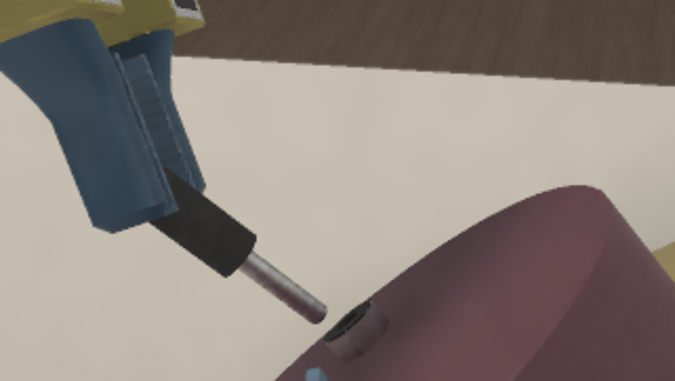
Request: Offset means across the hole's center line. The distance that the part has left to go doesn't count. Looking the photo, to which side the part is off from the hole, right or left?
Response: Left
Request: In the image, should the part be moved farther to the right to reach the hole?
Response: Yes
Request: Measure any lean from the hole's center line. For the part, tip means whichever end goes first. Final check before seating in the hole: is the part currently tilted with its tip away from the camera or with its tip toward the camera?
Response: It is tilted with its tip 11° away from the camera.
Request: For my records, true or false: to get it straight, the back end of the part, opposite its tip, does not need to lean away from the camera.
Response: False
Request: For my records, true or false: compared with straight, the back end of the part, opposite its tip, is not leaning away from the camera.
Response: True
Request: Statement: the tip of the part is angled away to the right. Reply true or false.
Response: true
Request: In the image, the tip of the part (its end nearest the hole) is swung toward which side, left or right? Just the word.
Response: right
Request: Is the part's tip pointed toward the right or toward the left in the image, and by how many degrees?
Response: Toward the right, 11°
